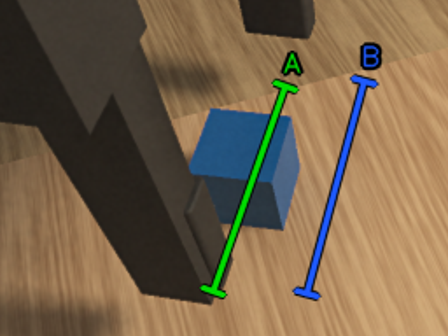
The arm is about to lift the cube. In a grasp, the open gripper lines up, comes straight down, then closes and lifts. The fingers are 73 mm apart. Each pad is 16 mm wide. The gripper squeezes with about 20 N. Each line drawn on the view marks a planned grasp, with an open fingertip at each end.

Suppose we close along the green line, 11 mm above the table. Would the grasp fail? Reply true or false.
false
